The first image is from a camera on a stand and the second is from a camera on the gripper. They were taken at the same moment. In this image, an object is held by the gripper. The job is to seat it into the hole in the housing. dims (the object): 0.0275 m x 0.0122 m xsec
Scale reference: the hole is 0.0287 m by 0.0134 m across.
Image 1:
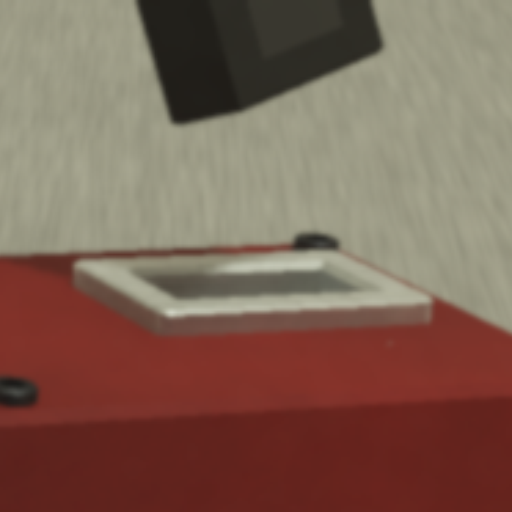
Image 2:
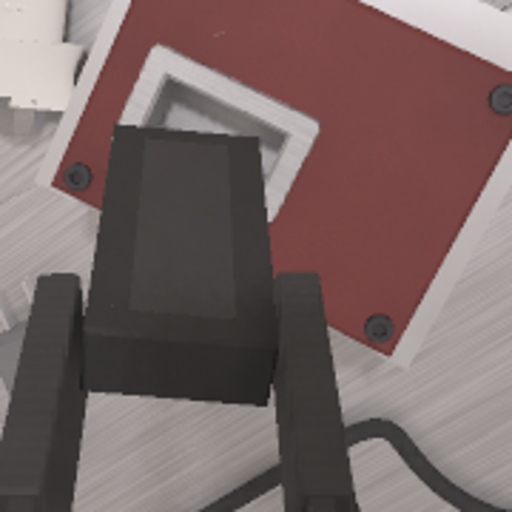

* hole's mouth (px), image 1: (253, 279)
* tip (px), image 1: (279, 89)
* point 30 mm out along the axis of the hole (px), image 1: (284, 45)
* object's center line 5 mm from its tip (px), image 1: (268, 50)
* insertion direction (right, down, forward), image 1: [-0.06, 0.92, 0.39]
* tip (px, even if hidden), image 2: (183, 156)
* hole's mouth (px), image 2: (213, 134)
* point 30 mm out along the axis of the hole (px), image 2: (189, 155)
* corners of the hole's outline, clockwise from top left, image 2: (166, 77), (286, 136), (259, 191), (141, 132)
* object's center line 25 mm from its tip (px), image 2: (181, 231)
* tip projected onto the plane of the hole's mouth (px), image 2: (203, 139)
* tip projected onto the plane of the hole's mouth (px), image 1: (254, 275)
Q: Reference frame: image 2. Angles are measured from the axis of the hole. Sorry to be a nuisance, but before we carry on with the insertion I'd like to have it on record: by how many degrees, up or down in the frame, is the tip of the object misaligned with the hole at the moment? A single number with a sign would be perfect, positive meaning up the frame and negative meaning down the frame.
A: +22°
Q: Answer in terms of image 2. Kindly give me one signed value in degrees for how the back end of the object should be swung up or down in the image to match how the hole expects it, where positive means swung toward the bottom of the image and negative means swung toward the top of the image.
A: -22°
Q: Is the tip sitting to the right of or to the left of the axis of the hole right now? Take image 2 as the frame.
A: left
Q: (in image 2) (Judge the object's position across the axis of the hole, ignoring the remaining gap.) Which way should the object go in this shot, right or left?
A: It should go right.
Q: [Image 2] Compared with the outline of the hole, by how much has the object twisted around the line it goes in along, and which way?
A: Anticlockwise, 17°.
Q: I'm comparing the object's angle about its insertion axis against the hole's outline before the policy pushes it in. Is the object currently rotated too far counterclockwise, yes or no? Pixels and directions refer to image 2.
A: Yes.
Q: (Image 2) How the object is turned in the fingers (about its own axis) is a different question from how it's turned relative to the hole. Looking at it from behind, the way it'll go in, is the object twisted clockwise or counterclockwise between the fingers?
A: clockwise
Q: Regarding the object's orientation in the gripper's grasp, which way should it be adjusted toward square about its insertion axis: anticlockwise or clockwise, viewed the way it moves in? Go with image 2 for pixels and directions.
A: Anticlockwise
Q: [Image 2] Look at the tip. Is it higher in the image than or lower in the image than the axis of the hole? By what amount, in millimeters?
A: 1 mm lower
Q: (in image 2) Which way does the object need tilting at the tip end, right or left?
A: Right
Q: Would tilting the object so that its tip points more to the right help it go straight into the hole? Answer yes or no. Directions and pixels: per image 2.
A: yes
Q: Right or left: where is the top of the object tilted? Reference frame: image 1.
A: left
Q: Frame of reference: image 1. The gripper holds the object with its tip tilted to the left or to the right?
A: The tip is tilted to the right.
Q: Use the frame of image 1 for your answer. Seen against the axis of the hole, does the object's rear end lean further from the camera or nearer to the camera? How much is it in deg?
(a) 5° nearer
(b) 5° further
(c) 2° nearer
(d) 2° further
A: b
